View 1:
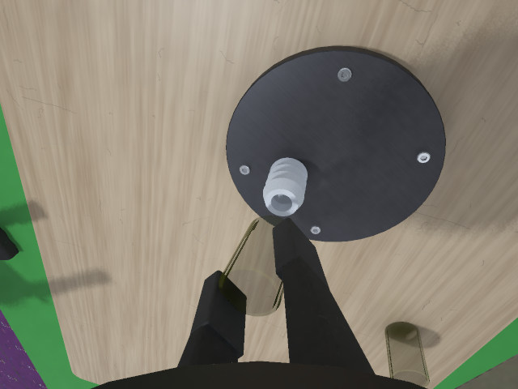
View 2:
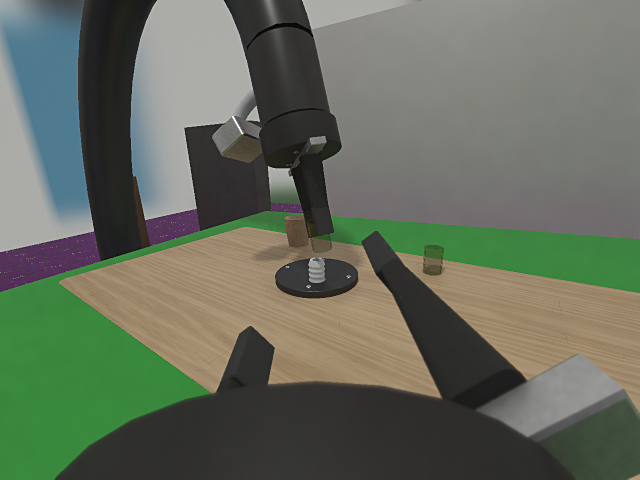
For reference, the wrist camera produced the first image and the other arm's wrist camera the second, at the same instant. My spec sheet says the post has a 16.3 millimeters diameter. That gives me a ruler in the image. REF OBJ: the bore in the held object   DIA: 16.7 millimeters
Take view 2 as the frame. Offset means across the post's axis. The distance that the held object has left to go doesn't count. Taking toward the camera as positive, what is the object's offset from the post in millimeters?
4.0 mm
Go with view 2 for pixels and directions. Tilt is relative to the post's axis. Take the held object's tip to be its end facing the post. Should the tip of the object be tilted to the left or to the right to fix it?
The tip should be tilted to the left.
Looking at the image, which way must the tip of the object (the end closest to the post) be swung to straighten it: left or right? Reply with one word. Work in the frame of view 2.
left
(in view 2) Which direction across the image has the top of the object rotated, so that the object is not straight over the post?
Left
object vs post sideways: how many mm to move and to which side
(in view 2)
6.2 mm, left
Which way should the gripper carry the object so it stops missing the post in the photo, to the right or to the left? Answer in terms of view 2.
It should carry it to the left.
